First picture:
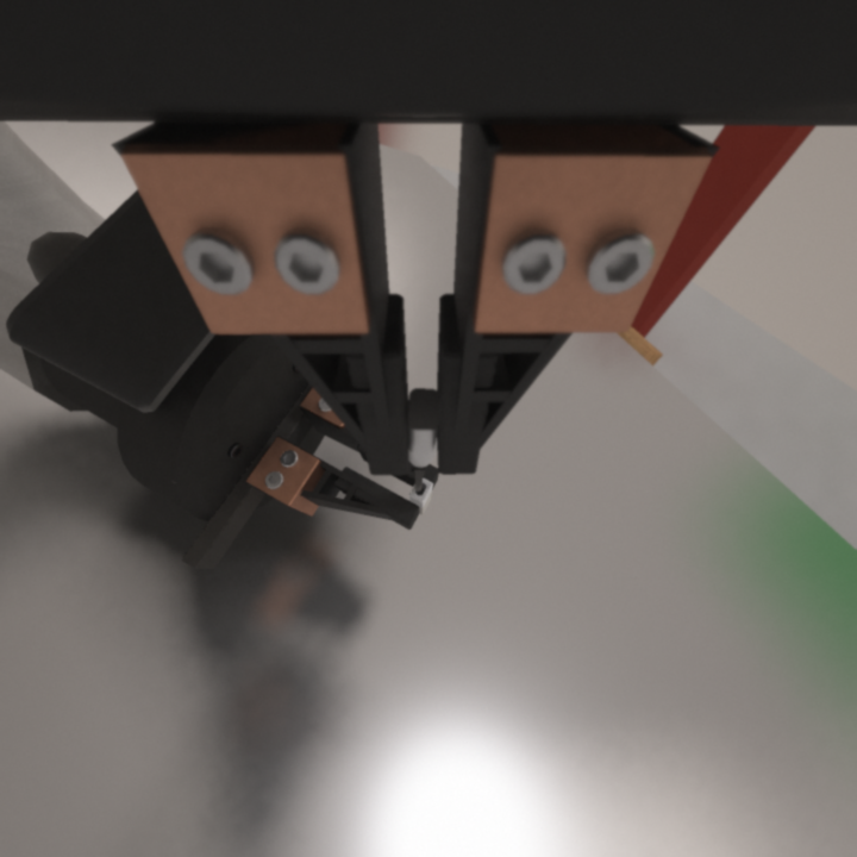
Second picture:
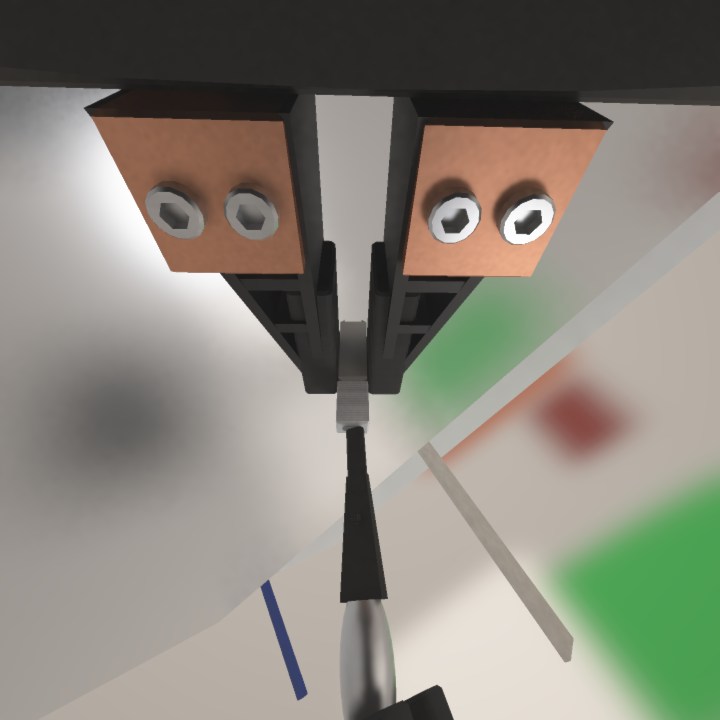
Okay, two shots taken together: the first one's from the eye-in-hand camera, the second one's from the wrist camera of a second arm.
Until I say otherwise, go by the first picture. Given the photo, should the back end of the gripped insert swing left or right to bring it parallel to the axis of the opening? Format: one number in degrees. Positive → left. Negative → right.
1.3
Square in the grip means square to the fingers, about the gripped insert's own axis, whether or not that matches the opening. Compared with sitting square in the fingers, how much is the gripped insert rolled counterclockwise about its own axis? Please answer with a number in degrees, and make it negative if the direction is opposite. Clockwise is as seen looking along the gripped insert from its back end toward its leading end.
-2.2
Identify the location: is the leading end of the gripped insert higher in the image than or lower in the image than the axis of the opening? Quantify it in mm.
higher, 1.0 mm
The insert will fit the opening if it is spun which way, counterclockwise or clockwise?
clockwise
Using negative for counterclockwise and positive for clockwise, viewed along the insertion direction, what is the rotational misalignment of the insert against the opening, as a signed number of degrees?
-26.8°
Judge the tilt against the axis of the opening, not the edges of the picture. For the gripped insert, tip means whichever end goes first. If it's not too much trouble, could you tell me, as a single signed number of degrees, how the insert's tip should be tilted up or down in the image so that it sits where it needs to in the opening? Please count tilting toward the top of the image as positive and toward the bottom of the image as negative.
+2.4°
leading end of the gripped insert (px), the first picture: (418, 485)
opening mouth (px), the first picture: (421, 489)
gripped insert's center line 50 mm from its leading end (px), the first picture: (423, 418)
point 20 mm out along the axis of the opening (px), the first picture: (421, 474)
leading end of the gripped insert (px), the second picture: (355, 429)
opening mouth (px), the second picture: (352, 428)
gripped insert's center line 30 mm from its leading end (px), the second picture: (364, 619)
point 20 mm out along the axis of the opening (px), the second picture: (351, 536)
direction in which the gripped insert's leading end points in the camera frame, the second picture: [-0.06, -0.78, 0.62]
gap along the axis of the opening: 0.9 mm
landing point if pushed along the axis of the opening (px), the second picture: (355, 425)
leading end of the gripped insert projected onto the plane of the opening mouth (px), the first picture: (418, 485)
